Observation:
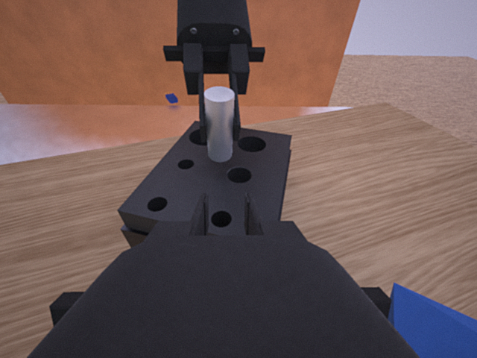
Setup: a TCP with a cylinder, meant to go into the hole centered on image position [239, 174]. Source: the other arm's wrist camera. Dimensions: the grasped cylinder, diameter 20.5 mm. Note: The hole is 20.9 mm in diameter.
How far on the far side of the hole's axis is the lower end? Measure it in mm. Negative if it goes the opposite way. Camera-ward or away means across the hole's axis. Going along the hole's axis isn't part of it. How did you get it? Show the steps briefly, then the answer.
Lower end at (220, 153), hole at (239, 174)
Gap along the axis ≈ 12.2 mm
Pushed straight in, it lands at (220, 164)
Its miss has a component of 9.5 px away from the camera
Scale that way ≈ 0.72 px/mm
Offset = 9.5 / 0.72 = 13.2 mm
So: 13.2

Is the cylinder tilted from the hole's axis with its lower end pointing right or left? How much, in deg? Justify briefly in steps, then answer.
Lower end at (220, 153)
50 mm back along its center line: (219, 99)
If it were straight, that would be at (217, 95)
The difference has a component of 1.9 px right
At about 1.43 px/mm, that's 1.9 / 1.43 = 1.3 mm
Its top leans asin(1.3 / 50) = 1° that way, so its lower end points left
So: left, 1°

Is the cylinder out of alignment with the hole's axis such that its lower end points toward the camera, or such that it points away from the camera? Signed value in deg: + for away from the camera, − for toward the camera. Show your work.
Lower end at (220, 153)
50 mm back along its center line: (219, 99)
If it were straight, that would be at (217, 95)
The difference has a component of 3.4 px toward the camera
At about 0.57 px/mm, that's 3.4 / 0.57 = 6.0 mm
Its top leans asin(6.0 / 50) = 7° that way, so its lower end points away from the camera
So: 7

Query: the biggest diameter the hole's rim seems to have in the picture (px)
24 px

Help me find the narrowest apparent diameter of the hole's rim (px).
16 px

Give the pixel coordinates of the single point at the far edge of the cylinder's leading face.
(220, 146)

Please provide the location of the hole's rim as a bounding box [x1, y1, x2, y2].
[227, 166, 251, 182]

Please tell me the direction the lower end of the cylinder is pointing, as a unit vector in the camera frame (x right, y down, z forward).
[-0.05, 0.64, 0.77]

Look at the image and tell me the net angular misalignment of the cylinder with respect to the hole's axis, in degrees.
7°
